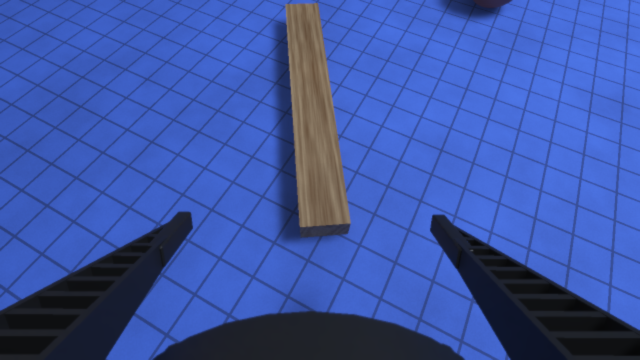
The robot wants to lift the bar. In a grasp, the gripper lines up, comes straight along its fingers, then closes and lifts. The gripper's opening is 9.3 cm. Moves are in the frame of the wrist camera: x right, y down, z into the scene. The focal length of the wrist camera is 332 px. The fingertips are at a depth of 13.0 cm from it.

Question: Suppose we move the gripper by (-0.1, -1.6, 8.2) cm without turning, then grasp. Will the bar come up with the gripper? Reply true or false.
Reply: true

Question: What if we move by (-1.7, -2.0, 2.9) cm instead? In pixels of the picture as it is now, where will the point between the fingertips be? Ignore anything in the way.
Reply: (278, 171)

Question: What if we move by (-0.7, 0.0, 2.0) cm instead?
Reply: (297, 215)

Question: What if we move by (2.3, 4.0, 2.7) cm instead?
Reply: (361, 298)

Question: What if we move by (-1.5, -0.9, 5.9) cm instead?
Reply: (288, 192)

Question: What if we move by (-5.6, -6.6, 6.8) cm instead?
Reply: (221, 96)

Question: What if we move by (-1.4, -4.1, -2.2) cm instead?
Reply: (267, 104)

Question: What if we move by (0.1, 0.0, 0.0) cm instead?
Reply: (315, 221)

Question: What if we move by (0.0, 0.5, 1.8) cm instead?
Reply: (313, 227)
